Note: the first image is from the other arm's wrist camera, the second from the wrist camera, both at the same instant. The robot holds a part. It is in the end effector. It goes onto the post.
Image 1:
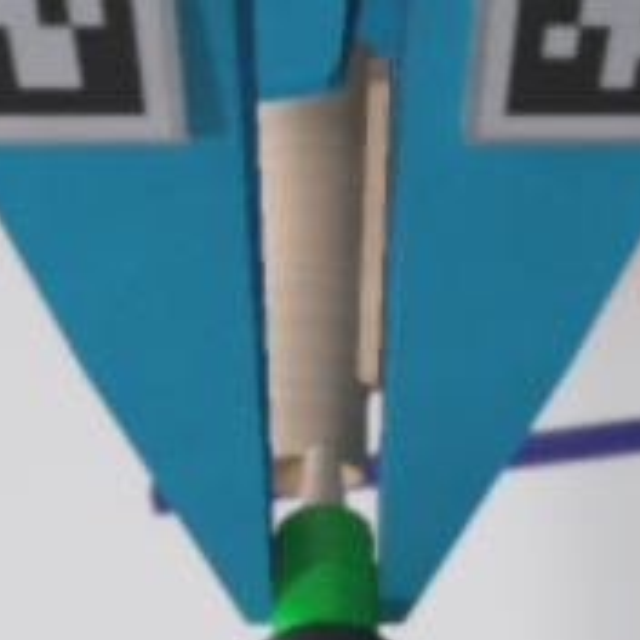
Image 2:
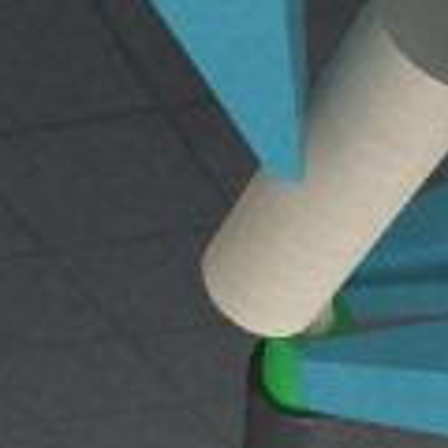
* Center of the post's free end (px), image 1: (323, 455)
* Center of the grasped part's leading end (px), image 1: (301, 475)
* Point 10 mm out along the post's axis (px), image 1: (322, 384)
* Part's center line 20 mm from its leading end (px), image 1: (307, 305)
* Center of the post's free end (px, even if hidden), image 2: (316, 275)
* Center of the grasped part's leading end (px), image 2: (260, 284)
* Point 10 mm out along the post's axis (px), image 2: (322, 233)
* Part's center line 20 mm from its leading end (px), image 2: (328, 190)
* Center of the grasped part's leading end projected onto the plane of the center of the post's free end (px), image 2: (259, 297)
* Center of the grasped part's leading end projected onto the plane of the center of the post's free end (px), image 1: (301, 499)
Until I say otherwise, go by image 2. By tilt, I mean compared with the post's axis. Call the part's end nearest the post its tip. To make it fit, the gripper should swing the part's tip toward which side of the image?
Right
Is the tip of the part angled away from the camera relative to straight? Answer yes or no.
no
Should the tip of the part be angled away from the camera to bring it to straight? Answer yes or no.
yes
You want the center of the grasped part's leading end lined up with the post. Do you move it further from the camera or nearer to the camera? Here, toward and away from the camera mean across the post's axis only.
Further
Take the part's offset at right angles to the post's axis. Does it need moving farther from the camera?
Yes.
